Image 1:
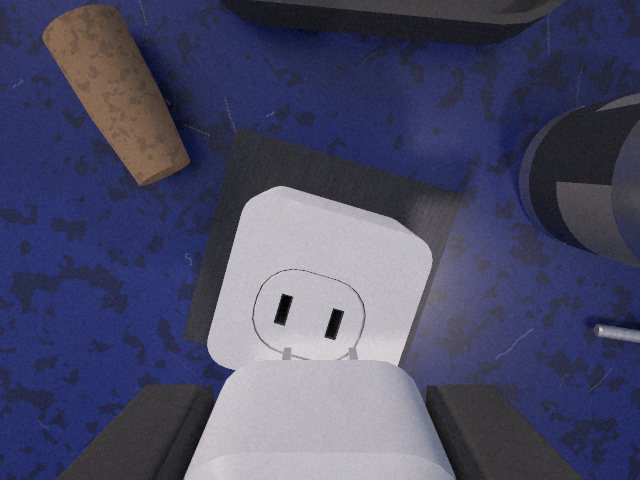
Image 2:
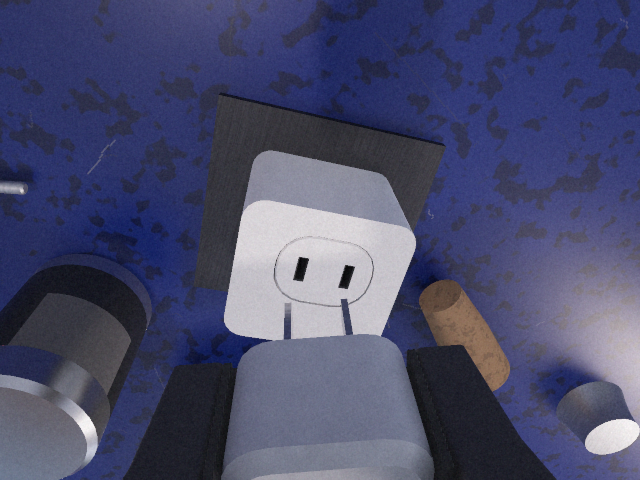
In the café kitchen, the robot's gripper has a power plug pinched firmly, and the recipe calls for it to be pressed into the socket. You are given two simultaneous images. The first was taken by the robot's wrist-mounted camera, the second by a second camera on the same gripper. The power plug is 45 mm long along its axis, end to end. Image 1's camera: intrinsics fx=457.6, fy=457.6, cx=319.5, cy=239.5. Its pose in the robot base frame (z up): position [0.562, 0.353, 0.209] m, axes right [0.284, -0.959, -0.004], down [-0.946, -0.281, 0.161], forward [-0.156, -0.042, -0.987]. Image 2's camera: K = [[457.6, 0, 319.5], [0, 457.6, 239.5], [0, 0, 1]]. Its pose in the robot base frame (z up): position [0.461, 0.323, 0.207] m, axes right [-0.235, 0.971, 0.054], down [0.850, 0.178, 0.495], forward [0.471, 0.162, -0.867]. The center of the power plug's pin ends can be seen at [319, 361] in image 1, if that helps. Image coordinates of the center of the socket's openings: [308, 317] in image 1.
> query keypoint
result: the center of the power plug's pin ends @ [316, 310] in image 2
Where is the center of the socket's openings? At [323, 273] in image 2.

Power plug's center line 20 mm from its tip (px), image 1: [319, 417]
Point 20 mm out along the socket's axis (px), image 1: [306, 350]
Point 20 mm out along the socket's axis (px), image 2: [329, 321]
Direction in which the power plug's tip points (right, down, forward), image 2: [-0.05, -0.48, 0.88]
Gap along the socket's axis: 19.2 mm
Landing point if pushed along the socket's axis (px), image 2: [313, 265]
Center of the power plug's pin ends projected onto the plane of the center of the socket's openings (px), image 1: [320, 327]
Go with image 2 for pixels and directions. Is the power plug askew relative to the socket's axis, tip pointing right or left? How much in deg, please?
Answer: 0 degrees
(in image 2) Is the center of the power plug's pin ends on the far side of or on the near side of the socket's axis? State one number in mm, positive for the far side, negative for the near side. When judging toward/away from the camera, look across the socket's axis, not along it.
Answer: -2.8
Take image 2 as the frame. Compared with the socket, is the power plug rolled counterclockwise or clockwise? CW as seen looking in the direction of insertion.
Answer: Counterclockwise
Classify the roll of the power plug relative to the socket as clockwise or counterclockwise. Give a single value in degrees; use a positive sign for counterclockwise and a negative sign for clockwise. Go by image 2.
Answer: 17
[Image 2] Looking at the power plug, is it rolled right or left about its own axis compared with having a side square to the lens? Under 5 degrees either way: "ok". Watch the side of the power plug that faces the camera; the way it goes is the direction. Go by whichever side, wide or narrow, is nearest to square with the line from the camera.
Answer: ok
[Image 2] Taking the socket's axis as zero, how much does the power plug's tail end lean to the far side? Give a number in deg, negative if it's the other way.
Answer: -1
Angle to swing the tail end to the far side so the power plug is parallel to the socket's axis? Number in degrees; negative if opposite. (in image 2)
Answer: 1
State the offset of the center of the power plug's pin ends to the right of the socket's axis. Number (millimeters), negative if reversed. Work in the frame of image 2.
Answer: -2.7
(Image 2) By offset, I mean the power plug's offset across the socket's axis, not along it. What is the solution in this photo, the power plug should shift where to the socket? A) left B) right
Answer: B
